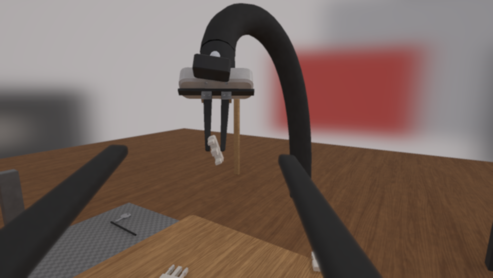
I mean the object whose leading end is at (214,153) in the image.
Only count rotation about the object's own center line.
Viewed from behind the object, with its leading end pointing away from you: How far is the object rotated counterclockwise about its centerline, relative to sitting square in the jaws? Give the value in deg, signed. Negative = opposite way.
-19.8
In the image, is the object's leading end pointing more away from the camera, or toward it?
Toward
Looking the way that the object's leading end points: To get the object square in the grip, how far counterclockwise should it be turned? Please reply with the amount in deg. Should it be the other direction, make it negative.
19.8
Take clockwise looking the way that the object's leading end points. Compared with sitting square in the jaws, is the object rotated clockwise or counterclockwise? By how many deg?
Clockwise, 19.8°
